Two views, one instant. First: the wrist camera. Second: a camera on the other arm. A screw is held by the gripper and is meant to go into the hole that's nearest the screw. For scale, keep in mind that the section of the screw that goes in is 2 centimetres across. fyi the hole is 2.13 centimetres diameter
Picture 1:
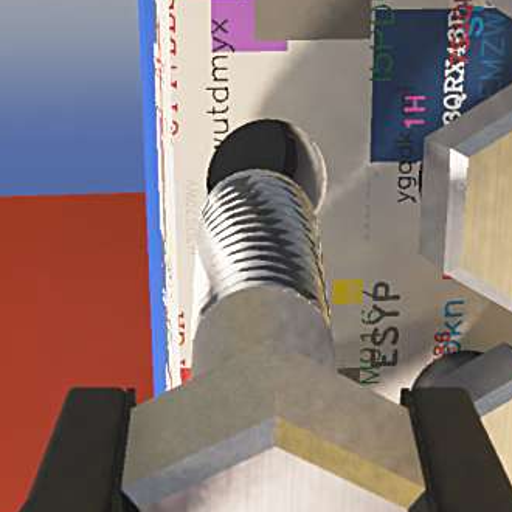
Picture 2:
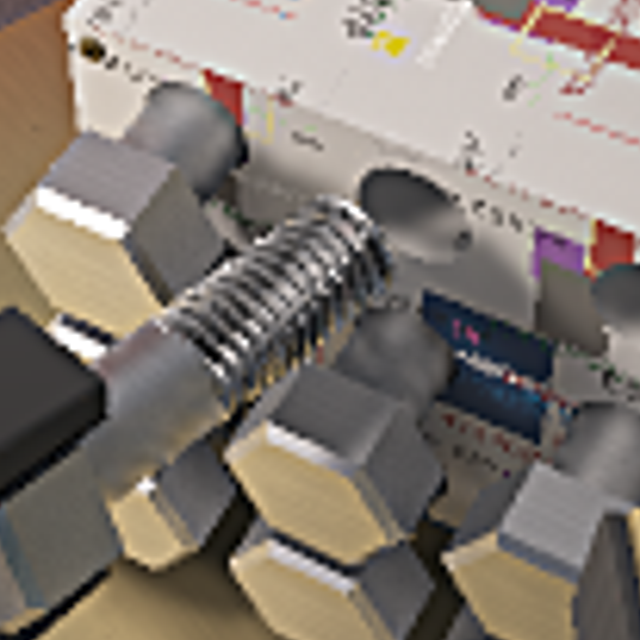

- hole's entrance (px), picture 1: (266, 182)
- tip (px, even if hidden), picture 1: (257, 224)
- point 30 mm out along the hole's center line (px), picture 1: (293, 210)
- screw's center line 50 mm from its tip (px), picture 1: (264, 385)
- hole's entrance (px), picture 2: (413, 214)
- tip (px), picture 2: (352, 244)
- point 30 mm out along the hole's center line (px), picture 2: (330, 340)
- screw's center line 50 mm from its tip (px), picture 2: (135, 407)
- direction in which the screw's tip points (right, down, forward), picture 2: [0.74, -0.48, 0.47]
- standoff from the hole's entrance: 13.2 mm
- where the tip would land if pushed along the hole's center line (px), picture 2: (388, 191)
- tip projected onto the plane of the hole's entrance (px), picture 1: (247, 211)
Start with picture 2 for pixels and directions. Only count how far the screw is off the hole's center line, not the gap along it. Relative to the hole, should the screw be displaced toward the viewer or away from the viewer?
Away from the viewer
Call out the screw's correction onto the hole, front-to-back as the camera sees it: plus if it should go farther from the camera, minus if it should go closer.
+1.6 mm
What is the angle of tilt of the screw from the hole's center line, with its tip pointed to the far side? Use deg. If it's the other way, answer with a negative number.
1
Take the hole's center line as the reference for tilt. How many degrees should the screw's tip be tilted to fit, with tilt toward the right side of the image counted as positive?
-16°
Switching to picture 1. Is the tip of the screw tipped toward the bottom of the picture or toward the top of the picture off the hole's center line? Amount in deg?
up, 15 degrees
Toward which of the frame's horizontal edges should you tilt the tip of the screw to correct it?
Toward the bottom edge
